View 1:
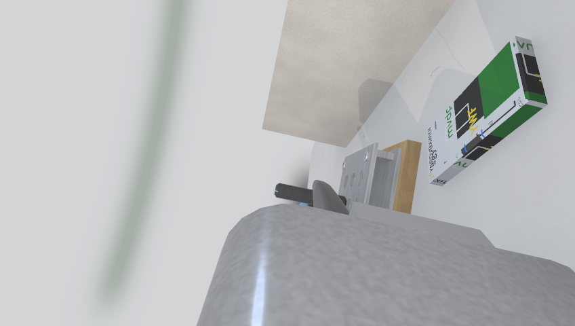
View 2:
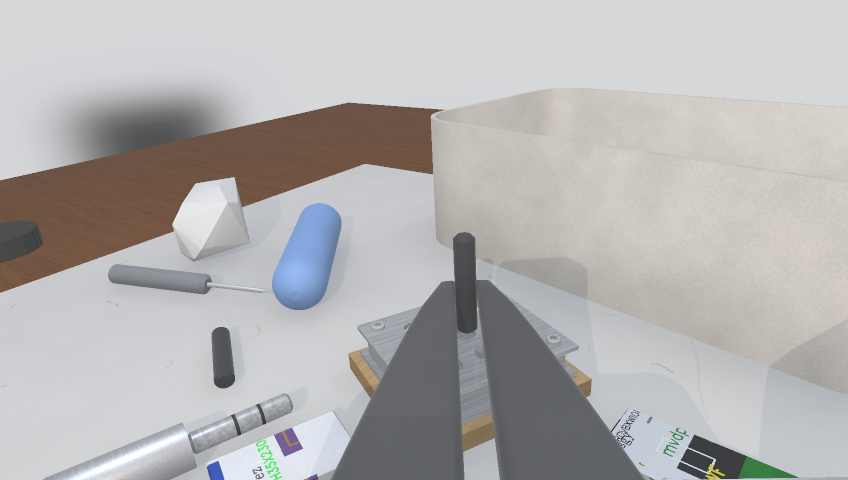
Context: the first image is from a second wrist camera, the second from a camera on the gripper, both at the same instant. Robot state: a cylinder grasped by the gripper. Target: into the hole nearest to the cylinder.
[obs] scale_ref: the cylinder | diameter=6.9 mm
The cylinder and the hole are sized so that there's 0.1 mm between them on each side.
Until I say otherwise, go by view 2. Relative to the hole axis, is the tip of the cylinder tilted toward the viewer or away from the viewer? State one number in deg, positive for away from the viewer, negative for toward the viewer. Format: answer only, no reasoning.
0.3
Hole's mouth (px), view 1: (347, 205)
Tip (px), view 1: (345, 203)
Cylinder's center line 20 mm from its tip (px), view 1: (303, 195)
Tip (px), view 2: (467, 329)
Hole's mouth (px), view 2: (465, 333)
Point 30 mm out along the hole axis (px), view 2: (463, 250)
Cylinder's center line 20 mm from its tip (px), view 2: (465, 275)
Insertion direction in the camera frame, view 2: [0.05, 0.92, 0.39]
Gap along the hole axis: 1.5 mm
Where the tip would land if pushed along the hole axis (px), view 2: (467, 333)
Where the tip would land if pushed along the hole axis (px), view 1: (348, 204)
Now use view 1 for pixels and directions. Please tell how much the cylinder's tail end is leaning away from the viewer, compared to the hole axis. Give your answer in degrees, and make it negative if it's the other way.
0.0
